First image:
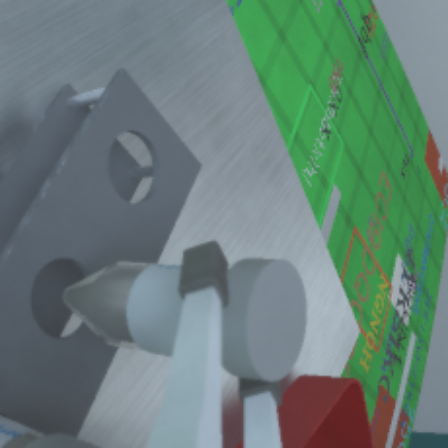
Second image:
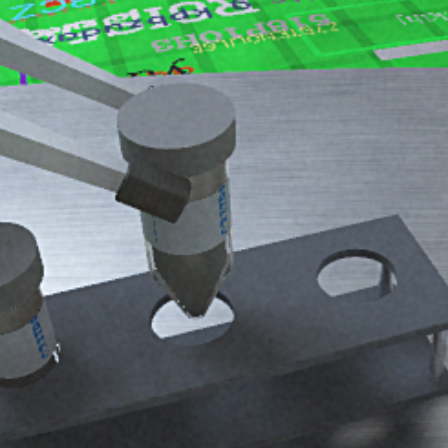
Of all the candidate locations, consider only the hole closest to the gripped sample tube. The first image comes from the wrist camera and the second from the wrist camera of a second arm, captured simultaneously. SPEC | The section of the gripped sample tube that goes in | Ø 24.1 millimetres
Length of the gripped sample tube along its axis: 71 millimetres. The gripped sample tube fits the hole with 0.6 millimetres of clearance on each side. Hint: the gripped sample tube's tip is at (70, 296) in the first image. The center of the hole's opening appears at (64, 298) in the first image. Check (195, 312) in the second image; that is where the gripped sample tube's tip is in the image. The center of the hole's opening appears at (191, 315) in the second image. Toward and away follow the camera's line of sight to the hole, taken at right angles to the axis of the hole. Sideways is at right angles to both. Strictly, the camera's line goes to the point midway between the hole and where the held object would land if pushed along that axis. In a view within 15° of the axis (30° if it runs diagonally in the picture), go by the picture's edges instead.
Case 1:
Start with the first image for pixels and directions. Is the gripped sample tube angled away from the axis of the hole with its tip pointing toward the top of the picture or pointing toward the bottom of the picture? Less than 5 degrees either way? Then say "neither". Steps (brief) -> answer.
Tip at (70, 296)
50 mm back along its center line: (204, 314)
If it were straight, that would be at (198, 310)
The difference has a component of 2.9 px toward the bottom of the picture
At about 3.97 px/mm, that's 2.9 / 3.97 = 0.7 mm
Its back end leans asin(0.7 / 50) = 1° that way, so its tip points toward the top of the picture
Answer: neither
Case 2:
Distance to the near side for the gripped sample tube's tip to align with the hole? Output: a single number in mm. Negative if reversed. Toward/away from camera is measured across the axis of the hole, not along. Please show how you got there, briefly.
The first image: tip at (70, 296), hole at (64, 298)
The second image: tip at (195, 312), hole at (191, 315)
Let g be the gap along the axis, d the offset away from the first image's camera, and s the offset downward in the first image
s ≈ -0.9 mm
In the first image it looks 1.6 mm out along the axis: 0.62 g + 0.79 d = 1.6
In the second image it looks 0.7 mm out along the axis: 0.72 g - 0.58 d - 0.39 s = 0.7
Solving: g = 1.3 mm, d = 1.0 mm
Answer: 1.0
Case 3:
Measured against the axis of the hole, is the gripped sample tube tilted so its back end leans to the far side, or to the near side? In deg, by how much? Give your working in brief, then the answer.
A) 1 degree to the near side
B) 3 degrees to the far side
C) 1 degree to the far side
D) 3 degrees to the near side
Tip at (70, 296)
50 mm back along its center line: (204, 314)
If it were straight, that would be at (198, 310)
The difference has a component of 6.9 px to the far side
At about 2.56 px/mm, that's 6.9 / 2.56 = 2.7 mm
Its back end leans asin(2.7 / 50) = 3° that way, so its tip points to the near side
Answer: B
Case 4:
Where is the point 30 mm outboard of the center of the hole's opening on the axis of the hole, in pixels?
(133, 307)
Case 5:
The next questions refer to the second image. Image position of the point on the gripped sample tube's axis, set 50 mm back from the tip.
(182, 181)
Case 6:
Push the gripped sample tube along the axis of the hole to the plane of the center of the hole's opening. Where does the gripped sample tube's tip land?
(196, 315)
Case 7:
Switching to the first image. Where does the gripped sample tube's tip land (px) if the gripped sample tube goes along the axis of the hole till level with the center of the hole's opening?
(67, 296)
